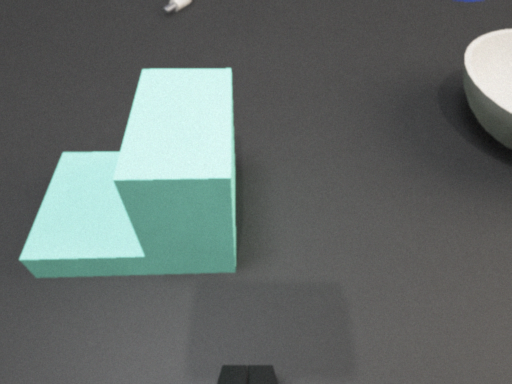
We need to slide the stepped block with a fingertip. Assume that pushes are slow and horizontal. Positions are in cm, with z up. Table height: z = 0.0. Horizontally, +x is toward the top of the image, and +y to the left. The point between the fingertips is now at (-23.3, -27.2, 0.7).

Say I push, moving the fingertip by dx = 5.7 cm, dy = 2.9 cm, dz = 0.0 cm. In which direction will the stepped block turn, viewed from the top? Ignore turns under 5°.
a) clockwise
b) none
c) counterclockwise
b
